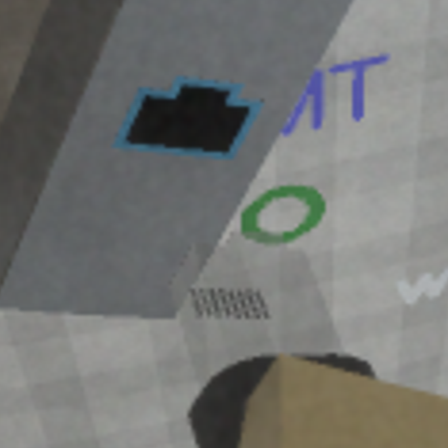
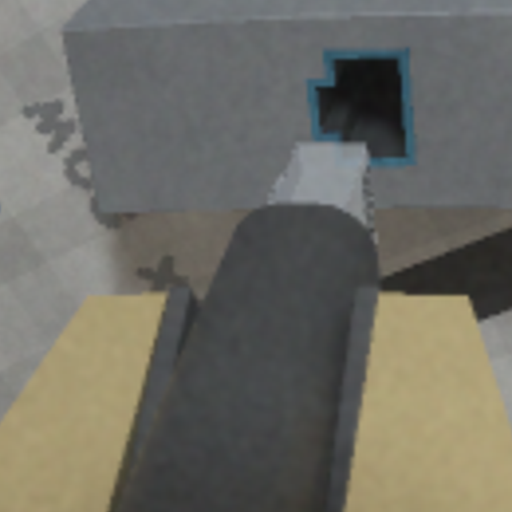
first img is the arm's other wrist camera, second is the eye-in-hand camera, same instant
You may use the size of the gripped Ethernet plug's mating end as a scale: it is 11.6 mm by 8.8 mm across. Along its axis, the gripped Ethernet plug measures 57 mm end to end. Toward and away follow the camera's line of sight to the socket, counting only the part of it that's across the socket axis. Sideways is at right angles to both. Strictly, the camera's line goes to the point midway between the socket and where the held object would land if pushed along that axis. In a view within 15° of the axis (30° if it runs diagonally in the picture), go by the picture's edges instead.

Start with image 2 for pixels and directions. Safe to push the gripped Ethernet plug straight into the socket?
Yes. It's lined up and straight, so slide it straight in.

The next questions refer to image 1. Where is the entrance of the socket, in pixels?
(187, 125)

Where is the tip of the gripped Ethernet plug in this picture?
(235, 265)

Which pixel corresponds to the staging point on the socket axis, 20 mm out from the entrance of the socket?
(235, 268)

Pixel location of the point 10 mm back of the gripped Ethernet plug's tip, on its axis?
(264, 347)

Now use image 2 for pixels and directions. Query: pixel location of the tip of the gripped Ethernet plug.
(338, 195)

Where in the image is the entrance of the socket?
(370, 109)

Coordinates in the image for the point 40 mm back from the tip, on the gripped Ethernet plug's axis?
(246, 473)

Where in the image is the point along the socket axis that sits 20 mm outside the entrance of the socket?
(337, 198)

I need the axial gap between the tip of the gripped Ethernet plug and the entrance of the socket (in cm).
2.0 cm

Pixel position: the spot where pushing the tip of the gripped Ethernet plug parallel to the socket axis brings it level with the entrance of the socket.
(370, 108)

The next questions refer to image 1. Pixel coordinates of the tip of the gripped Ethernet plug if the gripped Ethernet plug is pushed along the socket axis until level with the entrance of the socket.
(188, 125)

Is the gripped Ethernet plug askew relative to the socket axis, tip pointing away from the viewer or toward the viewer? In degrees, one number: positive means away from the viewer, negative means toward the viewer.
0
